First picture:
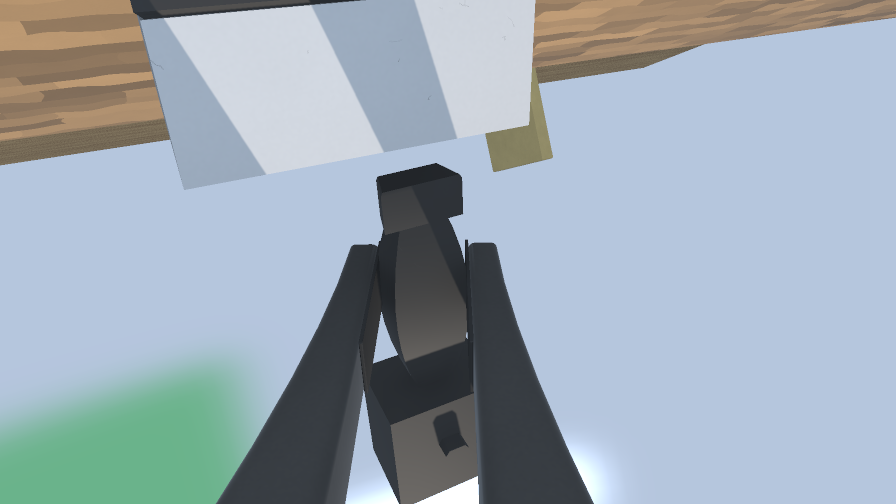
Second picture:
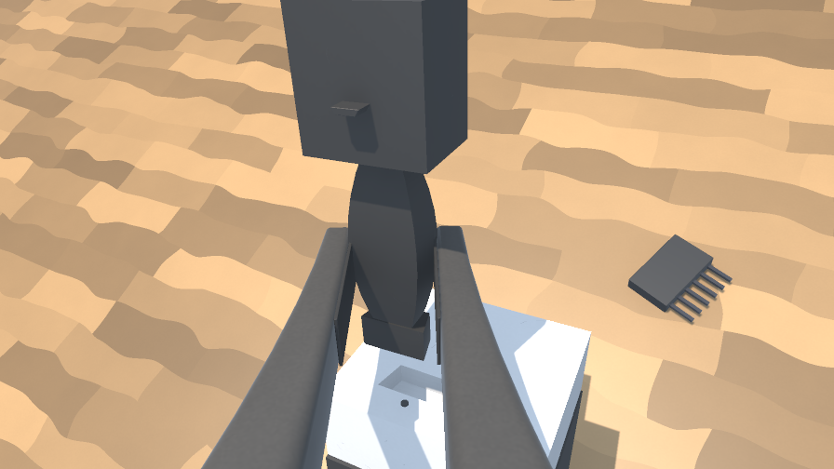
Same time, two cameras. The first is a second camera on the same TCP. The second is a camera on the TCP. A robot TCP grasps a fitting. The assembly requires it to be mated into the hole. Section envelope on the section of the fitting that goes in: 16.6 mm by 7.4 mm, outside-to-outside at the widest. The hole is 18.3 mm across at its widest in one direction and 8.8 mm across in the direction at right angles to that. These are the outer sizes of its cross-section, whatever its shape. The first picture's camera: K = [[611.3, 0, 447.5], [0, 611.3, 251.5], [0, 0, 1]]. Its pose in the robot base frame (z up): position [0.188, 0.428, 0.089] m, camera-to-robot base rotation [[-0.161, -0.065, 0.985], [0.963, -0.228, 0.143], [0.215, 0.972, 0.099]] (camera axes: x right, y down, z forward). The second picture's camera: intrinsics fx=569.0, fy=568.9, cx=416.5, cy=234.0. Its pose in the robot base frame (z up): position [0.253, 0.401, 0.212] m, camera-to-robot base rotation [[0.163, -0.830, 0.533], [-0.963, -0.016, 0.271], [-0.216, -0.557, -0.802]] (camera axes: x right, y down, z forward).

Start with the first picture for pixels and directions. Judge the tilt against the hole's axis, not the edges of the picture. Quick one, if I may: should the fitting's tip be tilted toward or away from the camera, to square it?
Away

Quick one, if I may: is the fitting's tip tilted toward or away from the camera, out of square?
Toward

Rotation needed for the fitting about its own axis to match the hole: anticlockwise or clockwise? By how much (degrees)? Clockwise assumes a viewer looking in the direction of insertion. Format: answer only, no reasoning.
Clockwise, 1°

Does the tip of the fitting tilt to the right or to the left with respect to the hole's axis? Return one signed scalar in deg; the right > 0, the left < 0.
-1

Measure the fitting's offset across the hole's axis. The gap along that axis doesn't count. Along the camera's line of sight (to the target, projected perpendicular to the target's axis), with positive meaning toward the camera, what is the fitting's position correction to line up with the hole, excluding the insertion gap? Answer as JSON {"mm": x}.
{"mm": 2}

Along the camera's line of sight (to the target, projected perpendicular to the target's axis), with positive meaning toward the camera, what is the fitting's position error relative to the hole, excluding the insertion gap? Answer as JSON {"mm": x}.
{"mm": -2}
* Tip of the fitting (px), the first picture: [414, 176]
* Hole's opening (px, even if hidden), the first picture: [388, 121]
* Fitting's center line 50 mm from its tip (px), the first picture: [429, 370]
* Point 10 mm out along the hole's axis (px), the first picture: [391, 173]
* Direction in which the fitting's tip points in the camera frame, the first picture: [-0.04, -0.85, -0.53]
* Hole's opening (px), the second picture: [417, 384]
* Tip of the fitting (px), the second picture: [400, 343]
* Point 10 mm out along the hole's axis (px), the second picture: [416, 354]
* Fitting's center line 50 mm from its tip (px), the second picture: [387, 153]
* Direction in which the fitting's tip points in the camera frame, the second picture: [0.04, 0.88, 0.48]
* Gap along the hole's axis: 12 mm
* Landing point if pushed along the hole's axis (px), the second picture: [402, 377]
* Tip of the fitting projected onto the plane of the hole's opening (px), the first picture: [411, 117]

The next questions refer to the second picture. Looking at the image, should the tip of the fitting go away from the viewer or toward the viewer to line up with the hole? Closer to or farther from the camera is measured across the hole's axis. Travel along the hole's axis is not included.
Toward
